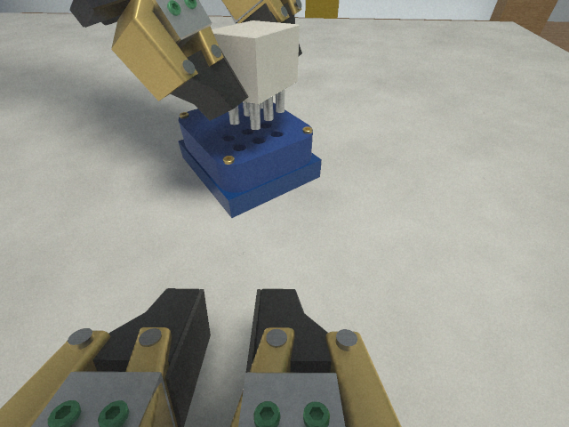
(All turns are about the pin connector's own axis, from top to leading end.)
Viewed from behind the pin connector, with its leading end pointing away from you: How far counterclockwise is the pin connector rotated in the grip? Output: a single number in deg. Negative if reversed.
1
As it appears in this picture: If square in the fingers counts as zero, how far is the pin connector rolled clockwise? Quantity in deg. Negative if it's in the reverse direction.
-1
